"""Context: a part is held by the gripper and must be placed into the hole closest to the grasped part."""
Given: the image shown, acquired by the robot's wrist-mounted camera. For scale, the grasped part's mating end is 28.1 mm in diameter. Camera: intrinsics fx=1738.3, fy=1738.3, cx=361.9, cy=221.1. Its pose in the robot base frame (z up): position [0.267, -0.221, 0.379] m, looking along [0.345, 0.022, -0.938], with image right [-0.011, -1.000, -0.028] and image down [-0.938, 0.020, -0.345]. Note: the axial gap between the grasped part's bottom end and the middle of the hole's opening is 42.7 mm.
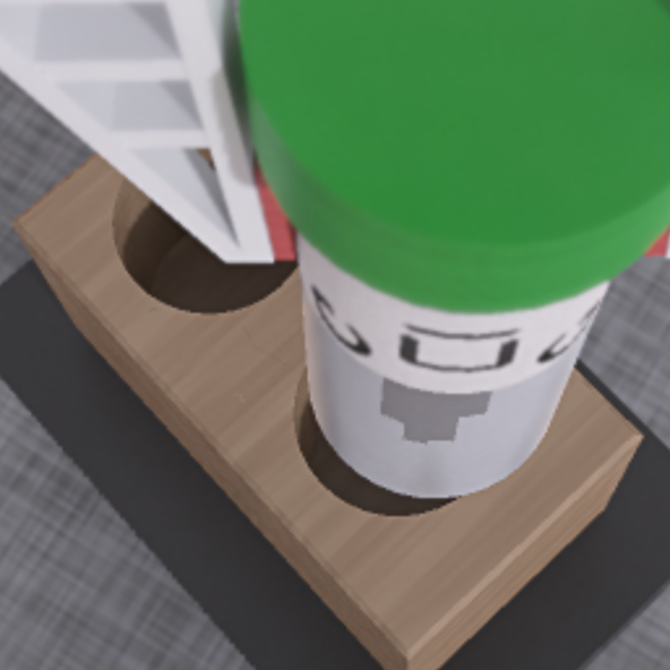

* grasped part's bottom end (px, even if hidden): [432, 376]
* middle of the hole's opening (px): [398, 411]
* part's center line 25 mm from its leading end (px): [444, 305]
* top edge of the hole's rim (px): [397, 311]
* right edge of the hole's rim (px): [503, 411]
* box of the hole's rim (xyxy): [293, 312, 502, 515]
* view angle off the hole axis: 14°
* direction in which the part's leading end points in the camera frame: [-0.01, 0.37, 0.93]
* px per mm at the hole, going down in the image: 7.1
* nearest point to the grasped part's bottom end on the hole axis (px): [394, 321]
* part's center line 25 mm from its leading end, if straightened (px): [435, 311]
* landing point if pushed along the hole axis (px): [429, 459]

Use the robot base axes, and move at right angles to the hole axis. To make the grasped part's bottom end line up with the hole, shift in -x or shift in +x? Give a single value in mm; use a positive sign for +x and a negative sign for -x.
6.6

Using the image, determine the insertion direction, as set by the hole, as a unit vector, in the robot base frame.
[0.00, 0.00, -1.00]

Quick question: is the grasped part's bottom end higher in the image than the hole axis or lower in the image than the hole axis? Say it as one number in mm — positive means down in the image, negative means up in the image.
6.6

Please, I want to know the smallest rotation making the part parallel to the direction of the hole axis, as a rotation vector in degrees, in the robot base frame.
[-2, -1, 0]

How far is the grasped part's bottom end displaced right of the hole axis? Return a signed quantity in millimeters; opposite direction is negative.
4.2

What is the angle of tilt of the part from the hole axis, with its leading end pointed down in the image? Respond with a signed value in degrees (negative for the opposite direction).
1

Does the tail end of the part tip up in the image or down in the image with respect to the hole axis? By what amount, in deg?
up, 1°

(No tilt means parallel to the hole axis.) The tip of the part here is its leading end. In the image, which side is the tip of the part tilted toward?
Left

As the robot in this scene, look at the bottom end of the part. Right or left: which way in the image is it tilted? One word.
left

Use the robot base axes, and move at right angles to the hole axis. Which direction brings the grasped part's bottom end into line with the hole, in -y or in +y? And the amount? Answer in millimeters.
+y, 4.2 mm
